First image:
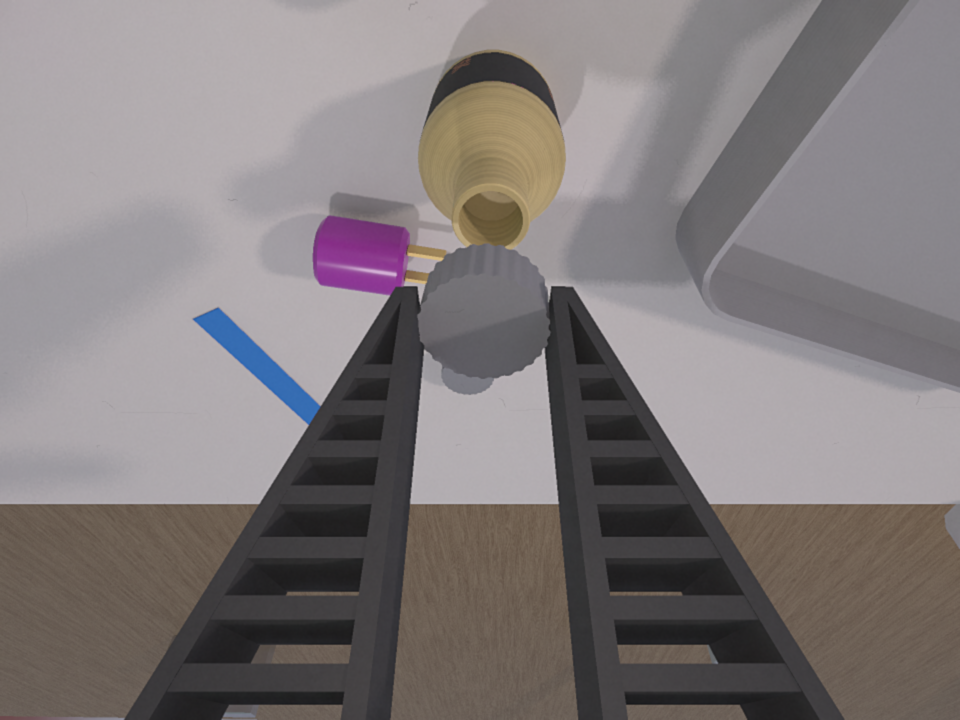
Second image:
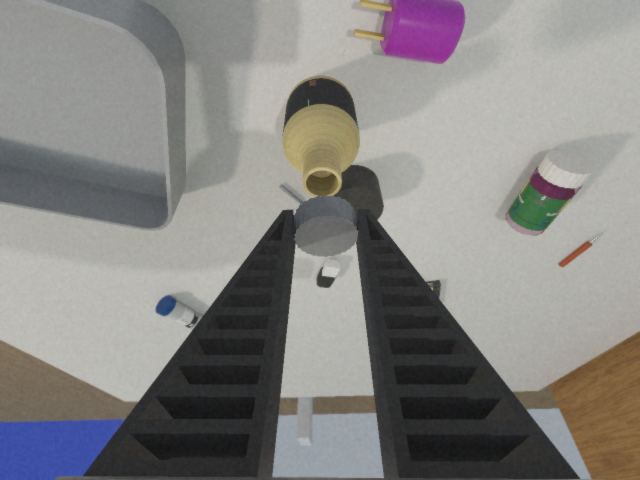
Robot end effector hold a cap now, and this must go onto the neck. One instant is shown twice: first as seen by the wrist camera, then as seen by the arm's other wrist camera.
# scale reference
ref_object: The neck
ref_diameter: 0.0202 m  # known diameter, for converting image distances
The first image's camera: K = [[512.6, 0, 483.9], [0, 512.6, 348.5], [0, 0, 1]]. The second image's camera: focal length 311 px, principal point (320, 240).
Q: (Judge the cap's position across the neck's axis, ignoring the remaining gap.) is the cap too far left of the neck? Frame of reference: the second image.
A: no

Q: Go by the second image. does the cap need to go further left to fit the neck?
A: yes

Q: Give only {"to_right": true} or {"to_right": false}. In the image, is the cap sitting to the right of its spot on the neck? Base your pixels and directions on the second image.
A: {"to_right": true}

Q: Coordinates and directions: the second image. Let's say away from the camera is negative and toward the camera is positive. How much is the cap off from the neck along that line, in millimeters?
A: +3.5 mm

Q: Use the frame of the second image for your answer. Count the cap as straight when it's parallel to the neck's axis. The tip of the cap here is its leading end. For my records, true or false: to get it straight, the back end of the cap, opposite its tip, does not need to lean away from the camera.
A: True

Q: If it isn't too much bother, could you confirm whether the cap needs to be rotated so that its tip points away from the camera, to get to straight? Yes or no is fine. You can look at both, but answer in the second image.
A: Yes

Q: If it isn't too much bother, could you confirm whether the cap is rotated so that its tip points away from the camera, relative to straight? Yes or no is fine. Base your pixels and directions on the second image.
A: No

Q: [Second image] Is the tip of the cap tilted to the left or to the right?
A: The tip is tilted to the left.

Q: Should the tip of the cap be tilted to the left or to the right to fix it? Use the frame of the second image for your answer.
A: The tip should be tilted to the right.

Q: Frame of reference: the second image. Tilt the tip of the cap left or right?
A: Right
